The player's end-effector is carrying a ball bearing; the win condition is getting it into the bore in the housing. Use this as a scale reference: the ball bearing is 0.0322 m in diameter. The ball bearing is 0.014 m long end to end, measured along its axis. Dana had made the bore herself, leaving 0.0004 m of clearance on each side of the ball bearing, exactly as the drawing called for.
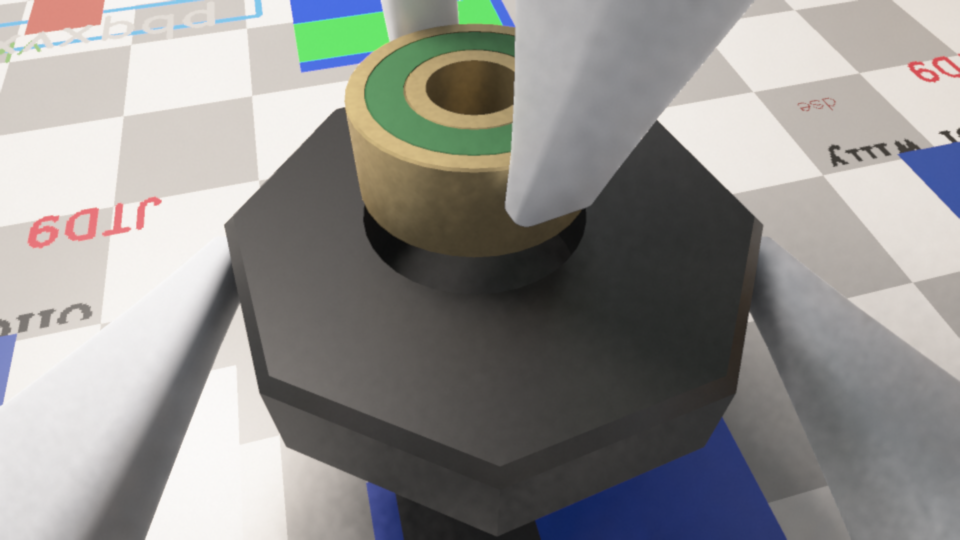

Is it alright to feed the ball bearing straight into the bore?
Yes. It's lined up and straight, so guide it straight in.
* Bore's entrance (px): (474, 207)
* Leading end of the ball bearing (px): (474, 172)
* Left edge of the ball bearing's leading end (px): (360, 172)
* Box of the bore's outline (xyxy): [363, 140, 586, 293]
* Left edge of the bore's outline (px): (363, 208)
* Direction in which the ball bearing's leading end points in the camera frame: [0.00, 0.67, 0.75]
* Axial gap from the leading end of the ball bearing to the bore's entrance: 6.7 mm
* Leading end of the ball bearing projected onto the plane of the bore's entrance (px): (474, 207)
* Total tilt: 0°
